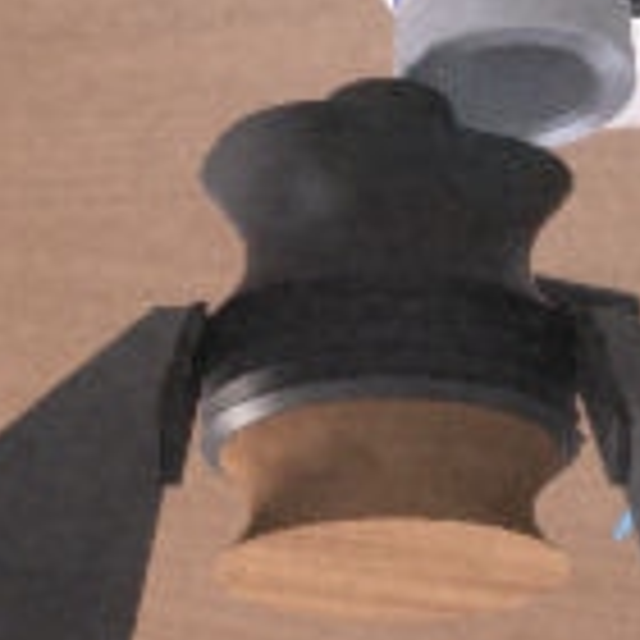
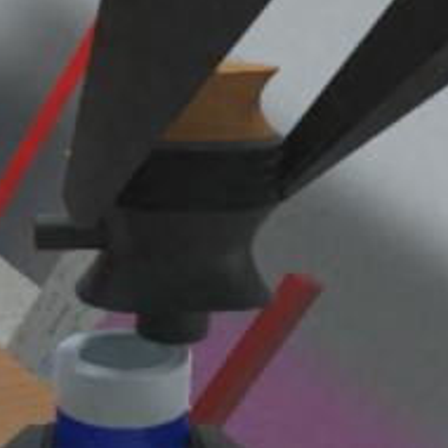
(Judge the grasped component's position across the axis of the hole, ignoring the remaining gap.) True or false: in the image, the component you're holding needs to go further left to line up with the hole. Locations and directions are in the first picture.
False
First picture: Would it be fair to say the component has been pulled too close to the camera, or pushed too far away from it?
pushed
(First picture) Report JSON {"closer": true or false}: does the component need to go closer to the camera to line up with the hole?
{"closer": true}
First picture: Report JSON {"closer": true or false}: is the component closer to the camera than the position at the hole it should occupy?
{"closer": false}
